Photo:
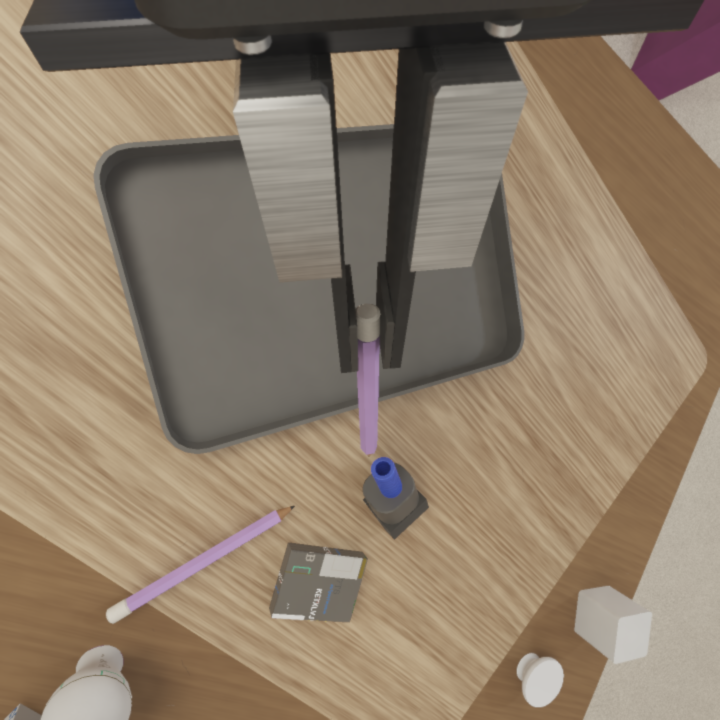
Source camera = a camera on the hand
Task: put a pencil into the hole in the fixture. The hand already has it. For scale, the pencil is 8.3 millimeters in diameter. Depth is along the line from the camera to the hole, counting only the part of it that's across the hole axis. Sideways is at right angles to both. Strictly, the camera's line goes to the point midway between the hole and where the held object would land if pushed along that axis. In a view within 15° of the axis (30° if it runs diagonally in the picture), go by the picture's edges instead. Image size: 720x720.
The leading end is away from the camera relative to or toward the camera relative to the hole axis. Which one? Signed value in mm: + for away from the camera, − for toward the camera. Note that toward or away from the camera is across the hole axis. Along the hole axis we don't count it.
-2

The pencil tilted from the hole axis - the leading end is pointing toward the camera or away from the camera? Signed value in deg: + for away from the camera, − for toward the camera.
7

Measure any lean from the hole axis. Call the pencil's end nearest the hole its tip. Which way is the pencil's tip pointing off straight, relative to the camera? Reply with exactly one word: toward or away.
away

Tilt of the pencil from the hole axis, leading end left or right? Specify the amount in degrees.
left, 10°
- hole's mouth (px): x=382, y=467
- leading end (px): x=369, y=456
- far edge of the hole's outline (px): x=379, y=461
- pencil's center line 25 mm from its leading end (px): x=368, y=435
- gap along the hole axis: 24 mm
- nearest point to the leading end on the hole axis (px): x=374, y=449
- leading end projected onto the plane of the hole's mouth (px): x=377, y=474
